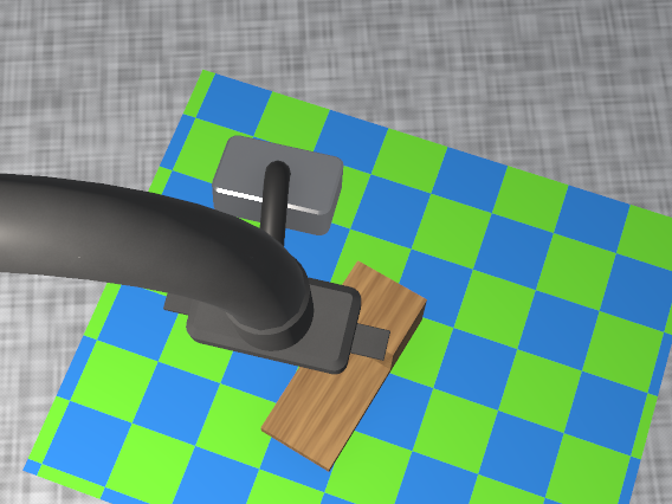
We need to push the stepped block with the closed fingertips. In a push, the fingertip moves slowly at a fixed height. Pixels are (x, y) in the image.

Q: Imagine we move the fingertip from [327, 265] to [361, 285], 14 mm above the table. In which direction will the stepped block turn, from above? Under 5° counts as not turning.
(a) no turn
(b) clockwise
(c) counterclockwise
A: b
